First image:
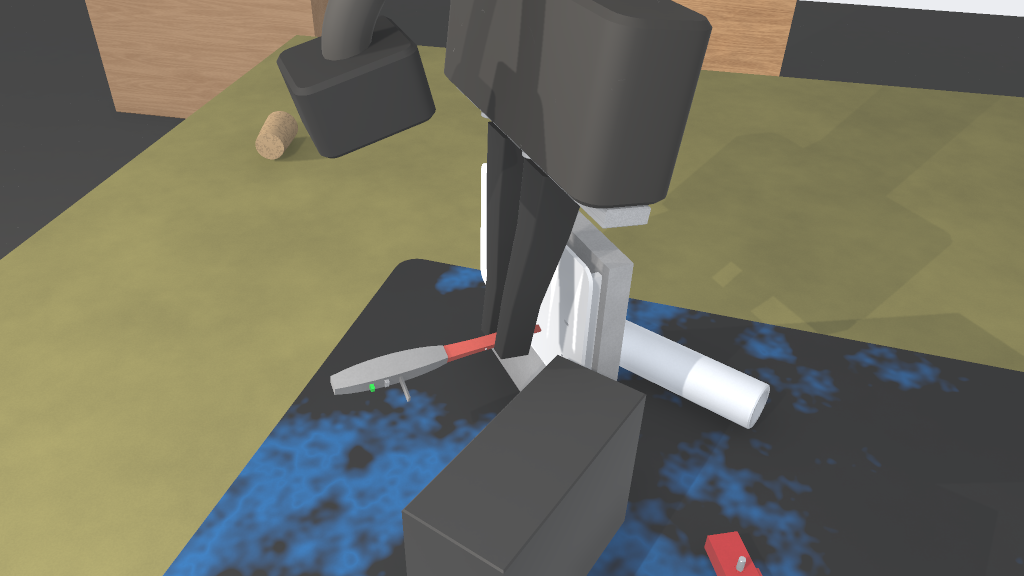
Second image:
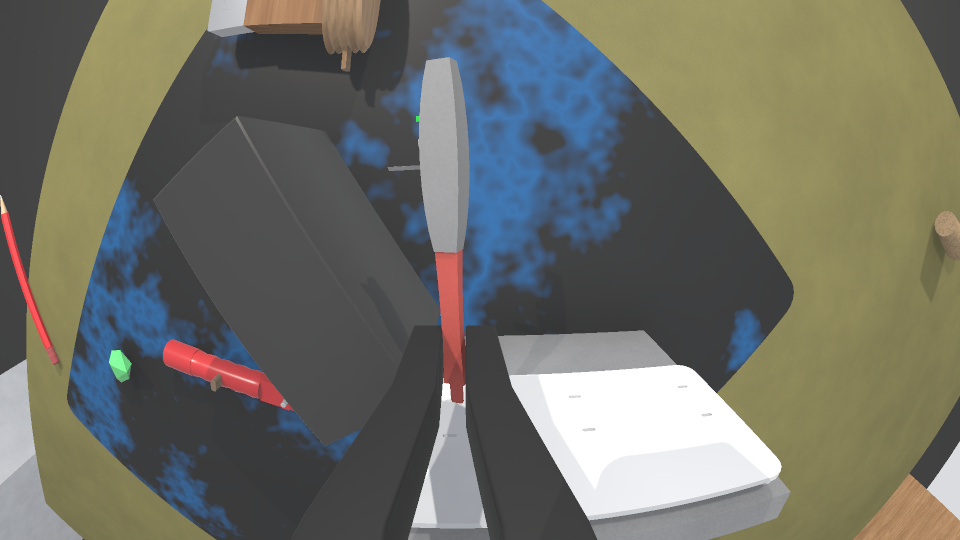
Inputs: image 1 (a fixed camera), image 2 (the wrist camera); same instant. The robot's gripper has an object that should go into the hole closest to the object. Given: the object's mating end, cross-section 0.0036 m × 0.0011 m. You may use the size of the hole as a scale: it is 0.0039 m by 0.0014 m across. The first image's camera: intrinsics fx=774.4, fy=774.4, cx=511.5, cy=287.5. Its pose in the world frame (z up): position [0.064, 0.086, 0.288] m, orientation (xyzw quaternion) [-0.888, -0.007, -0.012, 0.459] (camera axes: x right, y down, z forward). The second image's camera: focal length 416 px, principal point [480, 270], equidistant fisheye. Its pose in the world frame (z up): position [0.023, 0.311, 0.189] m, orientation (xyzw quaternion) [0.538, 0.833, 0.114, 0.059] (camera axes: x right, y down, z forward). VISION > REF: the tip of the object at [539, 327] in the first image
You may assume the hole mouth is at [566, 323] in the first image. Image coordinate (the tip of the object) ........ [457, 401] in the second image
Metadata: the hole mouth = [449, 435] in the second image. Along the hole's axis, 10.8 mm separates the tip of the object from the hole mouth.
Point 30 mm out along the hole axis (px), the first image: [499, 341]
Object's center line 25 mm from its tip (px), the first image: [483, 343]
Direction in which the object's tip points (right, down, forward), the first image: [0.90, -0.23, 0.38]
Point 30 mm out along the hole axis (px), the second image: [445, 339]
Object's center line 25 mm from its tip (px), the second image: [452, 316]
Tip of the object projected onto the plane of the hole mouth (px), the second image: [458, 433]
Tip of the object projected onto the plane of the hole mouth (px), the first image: [563, 321]
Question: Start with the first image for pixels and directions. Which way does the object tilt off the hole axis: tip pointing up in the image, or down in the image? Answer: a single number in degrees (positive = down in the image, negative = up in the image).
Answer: -1
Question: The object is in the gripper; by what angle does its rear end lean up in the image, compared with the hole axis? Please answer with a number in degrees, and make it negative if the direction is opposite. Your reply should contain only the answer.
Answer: -1
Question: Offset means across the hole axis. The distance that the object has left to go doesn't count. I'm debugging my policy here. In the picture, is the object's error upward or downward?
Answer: Upward
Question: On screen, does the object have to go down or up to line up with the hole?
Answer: Down
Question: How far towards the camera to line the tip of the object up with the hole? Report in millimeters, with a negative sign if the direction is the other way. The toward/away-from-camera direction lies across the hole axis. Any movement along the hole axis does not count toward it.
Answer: 2.5
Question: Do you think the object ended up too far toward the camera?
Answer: No
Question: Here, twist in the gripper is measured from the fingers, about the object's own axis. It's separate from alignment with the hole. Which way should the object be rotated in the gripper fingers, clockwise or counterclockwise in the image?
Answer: Counterclockwise
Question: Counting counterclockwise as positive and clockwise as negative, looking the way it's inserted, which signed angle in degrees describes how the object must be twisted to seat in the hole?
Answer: 20°
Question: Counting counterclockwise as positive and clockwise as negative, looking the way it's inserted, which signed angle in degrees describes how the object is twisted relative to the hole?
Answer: -20°
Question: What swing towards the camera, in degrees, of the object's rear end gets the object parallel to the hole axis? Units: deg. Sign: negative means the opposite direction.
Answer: -1
